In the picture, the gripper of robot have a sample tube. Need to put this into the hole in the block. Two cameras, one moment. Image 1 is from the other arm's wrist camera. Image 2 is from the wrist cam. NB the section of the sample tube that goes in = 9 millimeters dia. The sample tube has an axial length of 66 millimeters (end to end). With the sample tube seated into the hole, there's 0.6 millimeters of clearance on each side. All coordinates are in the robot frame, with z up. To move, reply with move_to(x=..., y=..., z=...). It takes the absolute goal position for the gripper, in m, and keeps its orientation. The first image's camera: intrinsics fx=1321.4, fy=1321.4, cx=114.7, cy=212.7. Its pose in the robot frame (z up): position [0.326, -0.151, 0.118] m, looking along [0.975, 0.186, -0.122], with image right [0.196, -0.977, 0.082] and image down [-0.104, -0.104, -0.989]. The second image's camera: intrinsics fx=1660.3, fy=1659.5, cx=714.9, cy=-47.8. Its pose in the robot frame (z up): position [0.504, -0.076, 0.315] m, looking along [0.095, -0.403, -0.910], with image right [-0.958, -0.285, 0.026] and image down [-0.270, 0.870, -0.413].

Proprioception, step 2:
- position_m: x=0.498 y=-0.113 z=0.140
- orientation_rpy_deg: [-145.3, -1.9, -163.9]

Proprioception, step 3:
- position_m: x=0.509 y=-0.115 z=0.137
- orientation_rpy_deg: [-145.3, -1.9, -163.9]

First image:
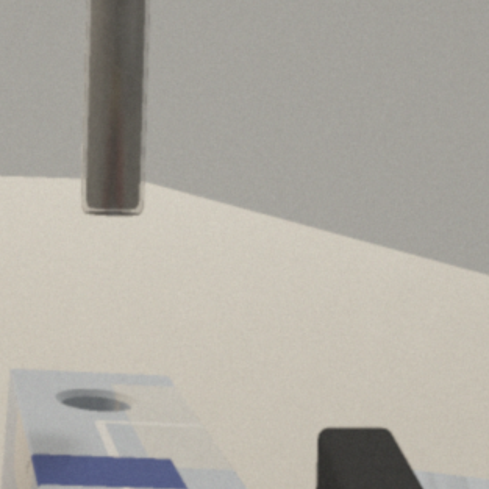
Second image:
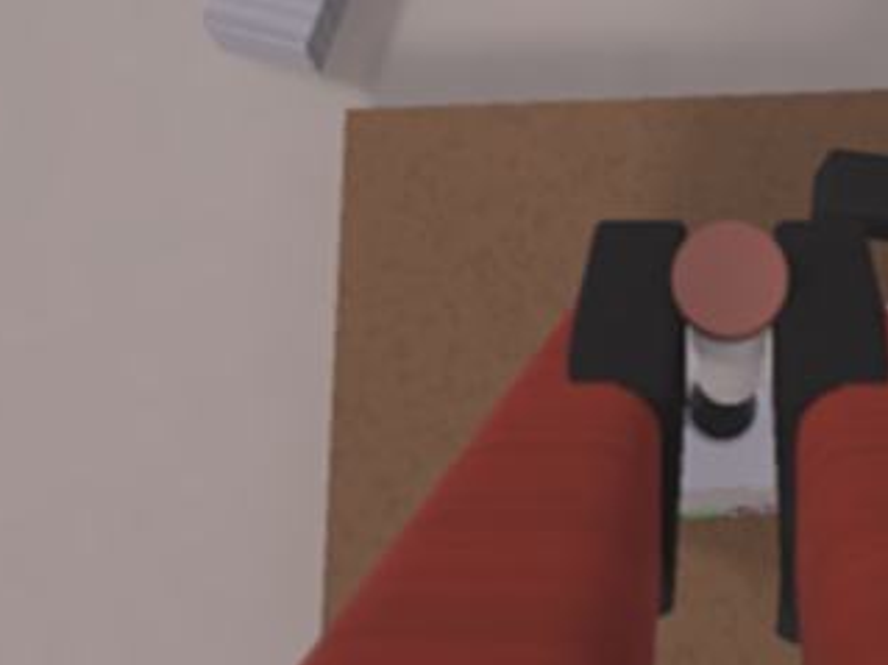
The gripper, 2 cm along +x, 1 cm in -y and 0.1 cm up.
move_to(x=0.529, y=-0.125, z=0.138)

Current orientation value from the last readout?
[-145.3, -1.9, -163.9]

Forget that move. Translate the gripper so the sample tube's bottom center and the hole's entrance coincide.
move_to(x=0.509, y=-0.115, z=0.110)

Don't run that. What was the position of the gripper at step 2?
x=0.498 y=-0.113 z=0.140
